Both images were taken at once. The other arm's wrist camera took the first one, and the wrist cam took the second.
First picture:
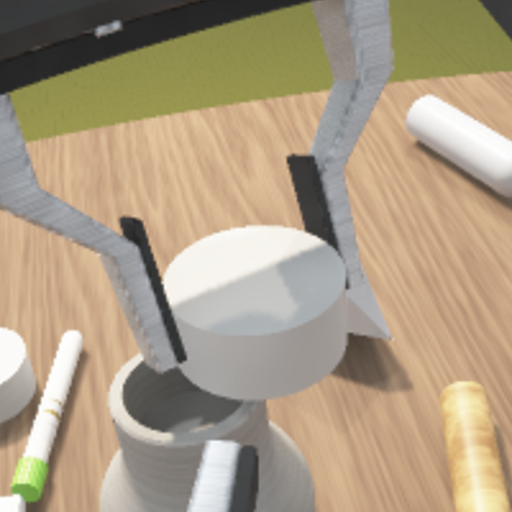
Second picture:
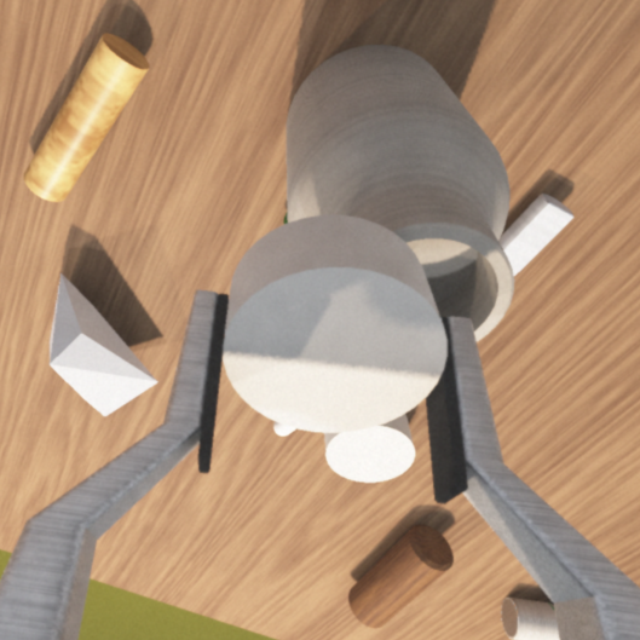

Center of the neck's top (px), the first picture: (185, 386)
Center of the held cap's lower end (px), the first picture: (260, 340)
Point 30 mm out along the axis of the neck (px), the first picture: (164, 272)
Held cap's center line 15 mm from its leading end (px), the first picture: (254, 285)
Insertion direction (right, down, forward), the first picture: [0.07, 0.68, 0.73]
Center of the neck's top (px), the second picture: (423, 298)
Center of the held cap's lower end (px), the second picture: (325, 299)
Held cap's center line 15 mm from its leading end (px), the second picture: (330, 349)
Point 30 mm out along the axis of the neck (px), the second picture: (460, 412)
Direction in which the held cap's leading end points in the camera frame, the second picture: [0.12, -0.57, 0.81]
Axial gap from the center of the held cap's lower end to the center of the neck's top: 3 mm
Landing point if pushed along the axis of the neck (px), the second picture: (324, 291)
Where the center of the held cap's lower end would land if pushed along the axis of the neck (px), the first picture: (261, 349)
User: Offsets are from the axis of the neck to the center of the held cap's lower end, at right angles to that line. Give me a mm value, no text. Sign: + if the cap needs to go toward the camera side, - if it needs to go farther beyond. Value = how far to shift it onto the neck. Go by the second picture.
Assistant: -6
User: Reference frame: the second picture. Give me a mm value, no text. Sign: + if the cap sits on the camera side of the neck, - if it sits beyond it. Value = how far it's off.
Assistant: 6
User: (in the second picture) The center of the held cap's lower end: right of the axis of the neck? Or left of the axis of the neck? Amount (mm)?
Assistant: Left, 18 mm
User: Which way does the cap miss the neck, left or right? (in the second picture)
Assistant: left
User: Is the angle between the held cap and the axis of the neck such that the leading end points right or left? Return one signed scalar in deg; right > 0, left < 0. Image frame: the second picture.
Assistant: 0
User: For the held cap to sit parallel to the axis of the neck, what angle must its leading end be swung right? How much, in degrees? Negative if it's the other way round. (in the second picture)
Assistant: 0
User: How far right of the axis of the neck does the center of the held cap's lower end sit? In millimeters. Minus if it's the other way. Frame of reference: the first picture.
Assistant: 17
